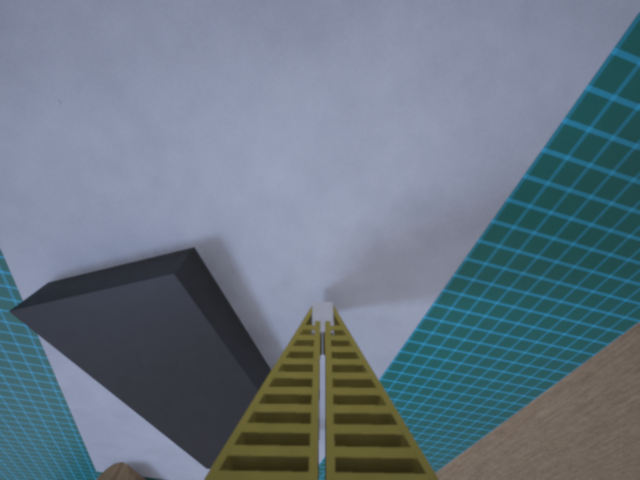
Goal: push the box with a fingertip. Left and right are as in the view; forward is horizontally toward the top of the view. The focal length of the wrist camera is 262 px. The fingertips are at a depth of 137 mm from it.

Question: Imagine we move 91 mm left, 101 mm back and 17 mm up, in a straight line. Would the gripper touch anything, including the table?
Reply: Yes.

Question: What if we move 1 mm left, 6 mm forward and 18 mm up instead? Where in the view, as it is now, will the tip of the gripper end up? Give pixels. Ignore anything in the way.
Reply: (319, 333)
